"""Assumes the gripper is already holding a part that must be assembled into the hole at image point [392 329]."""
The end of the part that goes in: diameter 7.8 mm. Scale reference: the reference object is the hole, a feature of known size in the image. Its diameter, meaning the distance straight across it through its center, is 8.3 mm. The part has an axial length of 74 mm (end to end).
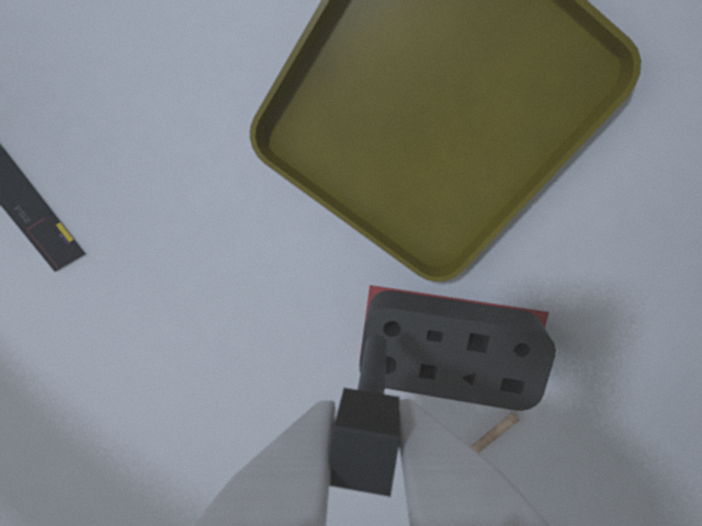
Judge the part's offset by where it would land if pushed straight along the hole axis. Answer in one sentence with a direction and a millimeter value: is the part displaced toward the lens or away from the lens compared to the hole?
It is displaced 13.7 mm toward the lens.
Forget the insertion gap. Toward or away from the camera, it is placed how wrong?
Too much toward the camera
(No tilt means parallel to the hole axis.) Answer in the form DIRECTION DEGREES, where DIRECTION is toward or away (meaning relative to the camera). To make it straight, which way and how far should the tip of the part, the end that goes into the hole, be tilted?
toward 9
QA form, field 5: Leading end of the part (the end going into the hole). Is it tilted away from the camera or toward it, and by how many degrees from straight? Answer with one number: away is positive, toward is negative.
9°
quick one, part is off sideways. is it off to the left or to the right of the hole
to the left
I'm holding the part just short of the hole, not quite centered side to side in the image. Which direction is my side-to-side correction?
Rightward.
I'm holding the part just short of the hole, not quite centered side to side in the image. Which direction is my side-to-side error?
Leftward.
